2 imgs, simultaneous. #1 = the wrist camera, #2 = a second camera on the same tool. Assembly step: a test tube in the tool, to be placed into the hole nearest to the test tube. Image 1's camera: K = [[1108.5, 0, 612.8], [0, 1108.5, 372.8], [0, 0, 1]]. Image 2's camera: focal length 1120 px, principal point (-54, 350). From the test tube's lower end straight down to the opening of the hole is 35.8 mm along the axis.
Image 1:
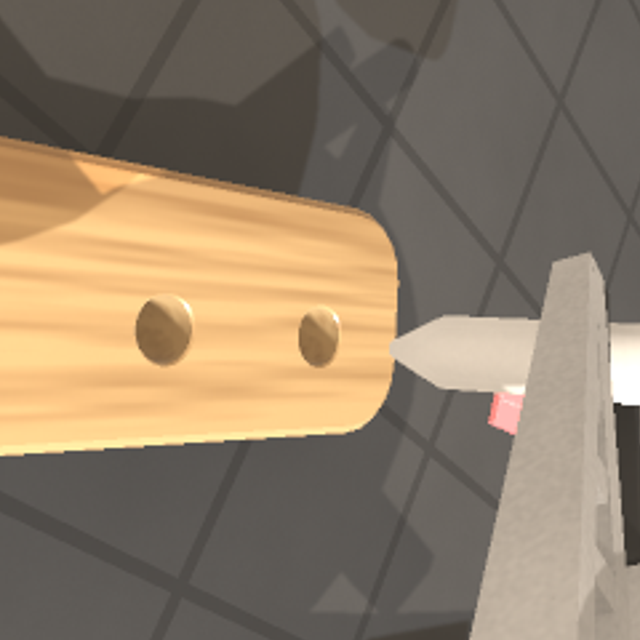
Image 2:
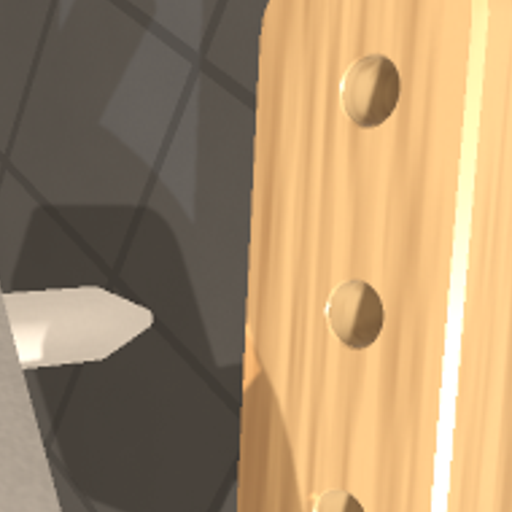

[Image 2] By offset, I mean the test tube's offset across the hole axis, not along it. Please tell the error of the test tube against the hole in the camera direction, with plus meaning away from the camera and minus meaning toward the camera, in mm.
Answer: -1.0 mm
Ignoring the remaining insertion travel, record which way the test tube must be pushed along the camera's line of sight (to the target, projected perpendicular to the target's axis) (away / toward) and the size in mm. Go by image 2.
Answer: Away, 1.0 mm
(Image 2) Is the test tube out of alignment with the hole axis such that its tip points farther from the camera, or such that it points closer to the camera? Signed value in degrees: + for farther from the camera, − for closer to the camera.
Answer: 0
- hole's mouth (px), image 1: (166, 329)
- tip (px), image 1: (394, 348)
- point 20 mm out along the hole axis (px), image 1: (280, 337)
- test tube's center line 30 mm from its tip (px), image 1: (620, 363)
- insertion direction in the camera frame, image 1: [-0.89, -0.06, 0.46]
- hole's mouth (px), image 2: (353, 314)
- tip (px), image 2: (146, 318)
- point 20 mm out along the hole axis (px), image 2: (242, 325)
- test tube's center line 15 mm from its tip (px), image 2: (40, 328)
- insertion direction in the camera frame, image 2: [0.87, -0.09, 0.49]
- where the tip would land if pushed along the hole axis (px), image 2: (358, 298)
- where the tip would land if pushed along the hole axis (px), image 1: (179, 334)
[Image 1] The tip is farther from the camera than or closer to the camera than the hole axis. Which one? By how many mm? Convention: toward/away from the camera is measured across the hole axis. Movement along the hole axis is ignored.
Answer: farther, 2.2 mm
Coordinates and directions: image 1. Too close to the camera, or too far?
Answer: Too far.
